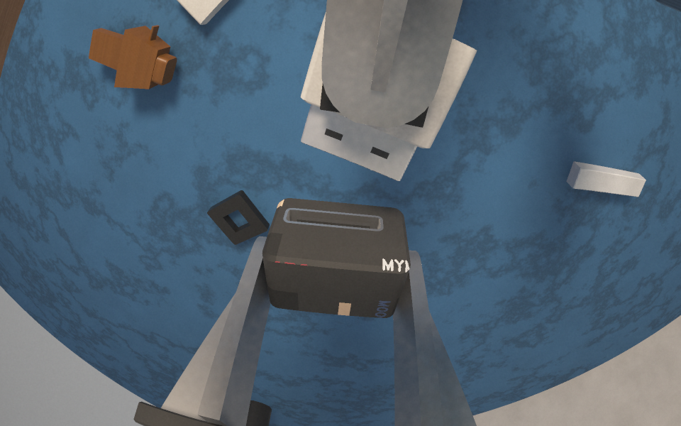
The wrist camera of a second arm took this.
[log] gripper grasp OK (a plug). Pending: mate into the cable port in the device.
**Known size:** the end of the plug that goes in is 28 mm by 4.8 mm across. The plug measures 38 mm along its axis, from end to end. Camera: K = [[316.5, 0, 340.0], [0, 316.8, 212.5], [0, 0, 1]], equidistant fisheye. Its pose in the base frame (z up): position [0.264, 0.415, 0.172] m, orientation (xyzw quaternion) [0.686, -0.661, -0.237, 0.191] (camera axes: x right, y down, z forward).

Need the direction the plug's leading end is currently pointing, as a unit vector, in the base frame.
[-0.96, 0.29, -0.05]

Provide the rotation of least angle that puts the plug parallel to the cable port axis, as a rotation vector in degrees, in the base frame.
[-1, -1, 13]

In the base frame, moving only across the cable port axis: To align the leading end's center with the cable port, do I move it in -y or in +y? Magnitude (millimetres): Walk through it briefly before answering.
Move right ≈ -3.5 mm, along [-0.06, -1.00, -0.02]
Move away from the camera ≈ 0.1 mm, along [0.06, 0.02, -1.00]
y: -3.5 × -1.0 + 0.1 × 0.02 = 3.5 mm
So: 3.5 mm +y

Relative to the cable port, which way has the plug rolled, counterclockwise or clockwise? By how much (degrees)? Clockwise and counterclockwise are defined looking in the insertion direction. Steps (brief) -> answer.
Across its leading end, its midline runs from [302, 138] to [400, 178]
Matched to the cable port, that would run from [300, 142] to [400, 173]
So it's rolled about 10° clockwise
So: 10 degrees clockwise

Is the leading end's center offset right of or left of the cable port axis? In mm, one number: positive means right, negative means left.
3.5

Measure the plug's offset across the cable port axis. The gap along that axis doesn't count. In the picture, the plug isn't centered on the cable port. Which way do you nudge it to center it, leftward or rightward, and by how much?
Leftward, 3.5 mm

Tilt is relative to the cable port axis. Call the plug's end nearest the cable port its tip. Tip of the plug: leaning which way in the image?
Left

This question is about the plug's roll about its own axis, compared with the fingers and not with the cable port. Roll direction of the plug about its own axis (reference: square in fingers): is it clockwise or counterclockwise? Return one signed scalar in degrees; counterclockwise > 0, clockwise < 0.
-7

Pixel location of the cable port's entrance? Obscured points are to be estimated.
[333, 219]

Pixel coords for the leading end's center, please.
[351, 157]

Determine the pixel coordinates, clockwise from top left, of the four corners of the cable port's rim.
[288, 209], [380, 217], [380, 229], [285, 220]

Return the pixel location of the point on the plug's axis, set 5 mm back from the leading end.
[357, 141]

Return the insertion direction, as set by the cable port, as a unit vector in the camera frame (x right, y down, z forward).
[-0.07, 0.77, 0.63]

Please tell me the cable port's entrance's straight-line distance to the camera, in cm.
9.6 cm

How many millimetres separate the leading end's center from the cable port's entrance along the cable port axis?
21.6 mm

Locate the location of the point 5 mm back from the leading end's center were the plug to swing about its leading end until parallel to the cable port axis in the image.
[353, 140]

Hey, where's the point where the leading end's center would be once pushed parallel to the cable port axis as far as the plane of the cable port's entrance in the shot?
[344, 220]
